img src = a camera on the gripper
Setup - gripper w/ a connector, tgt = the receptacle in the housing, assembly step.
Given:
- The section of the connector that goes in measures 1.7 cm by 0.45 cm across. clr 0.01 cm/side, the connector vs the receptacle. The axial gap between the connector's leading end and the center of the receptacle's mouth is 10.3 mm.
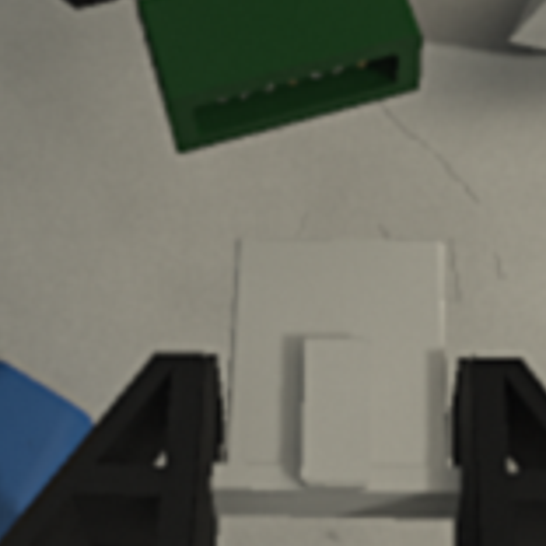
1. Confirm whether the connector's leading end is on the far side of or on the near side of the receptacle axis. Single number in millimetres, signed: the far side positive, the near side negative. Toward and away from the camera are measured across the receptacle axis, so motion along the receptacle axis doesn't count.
9
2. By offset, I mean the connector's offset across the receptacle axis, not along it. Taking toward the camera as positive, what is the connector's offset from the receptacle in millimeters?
-9 mm
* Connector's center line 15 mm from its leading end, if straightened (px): (392, 413)
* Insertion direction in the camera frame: [-0.28, -0.86, 0.42]
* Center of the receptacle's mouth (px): (297, 95)
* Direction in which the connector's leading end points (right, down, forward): [0.02, -0.84, 0.55]
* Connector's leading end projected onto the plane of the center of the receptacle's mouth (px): (305, 149)
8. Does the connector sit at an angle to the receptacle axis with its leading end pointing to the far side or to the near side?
Far side
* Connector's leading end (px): (339, 251)
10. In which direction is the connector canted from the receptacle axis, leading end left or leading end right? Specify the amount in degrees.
16 degrees right
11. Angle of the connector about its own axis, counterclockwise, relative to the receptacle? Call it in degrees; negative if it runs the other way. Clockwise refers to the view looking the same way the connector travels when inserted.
-3
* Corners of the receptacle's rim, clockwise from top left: (192, 107), (398, 52), (397, 83), (198, 137)
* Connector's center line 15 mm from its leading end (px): (336, 410)
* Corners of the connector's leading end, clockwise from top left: (236, 235), (442, 238), (438, 267), (239, 265)
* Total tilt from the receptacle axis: 19 degrees
